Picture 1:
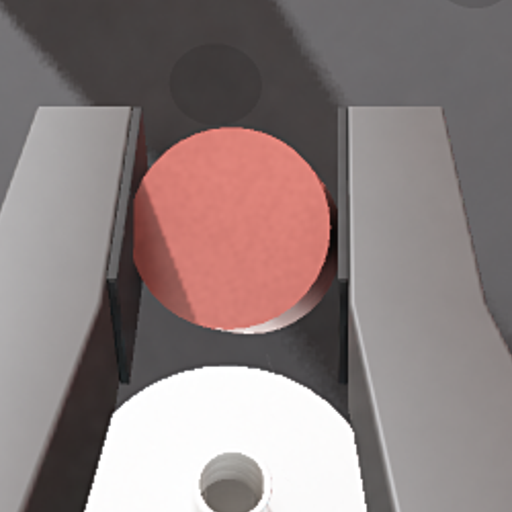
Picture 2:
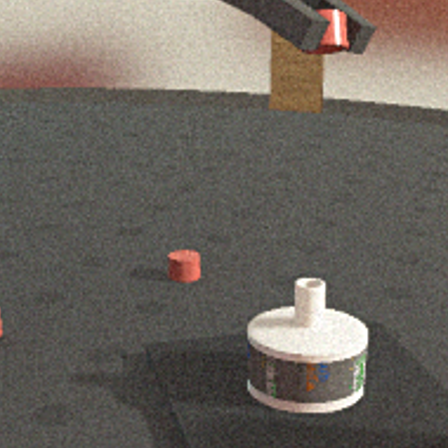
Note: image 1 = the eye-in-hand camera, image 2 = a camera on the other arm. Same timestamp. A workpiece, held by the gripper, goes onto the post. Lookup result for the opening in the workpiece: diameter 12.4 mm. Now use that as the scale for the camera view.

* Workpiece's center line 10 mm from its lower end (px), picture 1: x=233, y=230
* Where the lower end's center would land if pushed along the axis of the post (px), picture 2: x=313, y=281
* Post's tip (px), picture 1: x=232, y=484

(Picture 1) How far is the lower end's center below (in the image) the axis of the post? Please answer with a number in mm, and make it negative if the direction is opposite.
0.1
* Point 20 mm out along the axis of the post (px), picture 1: x=238, y=443
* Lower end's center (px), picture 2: x=324, y=49
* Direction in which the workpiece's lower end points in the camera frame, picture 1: [0.09, 0.12, 0.99]
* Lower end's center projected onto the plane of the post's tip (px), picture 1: x=219, y=484

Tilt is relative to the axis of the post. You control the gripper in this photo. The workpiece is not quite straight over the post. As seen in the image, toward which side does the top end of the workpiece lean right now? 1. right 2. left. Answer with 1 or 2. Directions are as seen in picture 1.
2
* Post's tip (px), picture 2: x=310, y=283

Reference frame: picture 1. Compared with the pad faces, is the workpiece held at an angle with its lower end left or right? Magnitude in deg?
Right, 4.9°

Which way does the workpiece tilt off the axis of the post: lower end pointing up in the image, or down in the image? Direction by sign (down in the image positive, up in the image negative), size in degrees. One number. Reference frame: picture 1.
-17.6
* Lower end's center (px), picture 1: x=250, y=240

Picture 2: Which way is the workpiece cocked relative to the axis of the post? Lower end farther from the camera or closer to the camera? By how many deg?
Closer, 19.4°
